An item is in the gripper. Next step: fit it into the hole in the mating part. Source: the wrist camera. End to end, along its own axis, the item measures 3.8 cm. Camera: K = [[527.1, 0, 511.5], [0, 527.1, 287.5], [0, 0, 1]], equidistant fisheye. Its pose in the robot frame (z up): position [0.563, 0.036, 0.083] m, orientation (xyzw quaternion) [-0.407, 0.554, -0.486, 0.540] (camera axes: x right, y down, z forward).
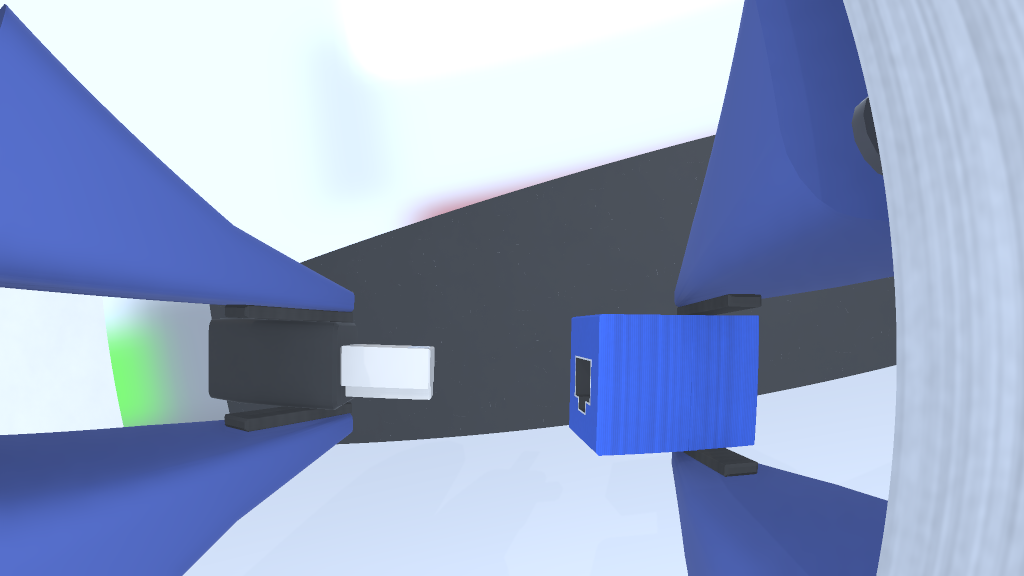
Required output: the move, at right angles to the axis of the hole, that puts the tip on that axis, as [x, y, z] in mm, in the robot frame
[1.0, 0.4, -1.9]
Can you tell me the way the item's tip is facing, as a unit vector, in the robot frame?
[0.00, -0.98, -0.22]
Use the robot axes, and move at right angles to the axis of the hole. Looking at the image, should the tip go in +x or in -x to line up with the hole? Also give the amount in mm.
+x, 1 mm
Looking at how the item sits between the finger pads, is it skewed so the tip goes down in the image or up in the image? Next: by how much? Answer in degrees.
0°
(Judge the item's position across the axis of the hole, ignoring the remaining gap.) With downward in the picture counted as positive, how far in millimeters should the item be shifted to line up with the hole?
+2 mm
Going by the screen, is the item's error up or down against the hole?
The error is up on the screen.
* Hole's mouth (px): (582, 379)
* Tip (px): (432, 366)
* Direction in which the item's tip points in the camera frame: [1.00, 0.03, 0.08]
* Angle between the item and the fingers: 65°
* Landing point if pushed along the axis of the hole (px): (584, 368)
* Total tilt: 0°
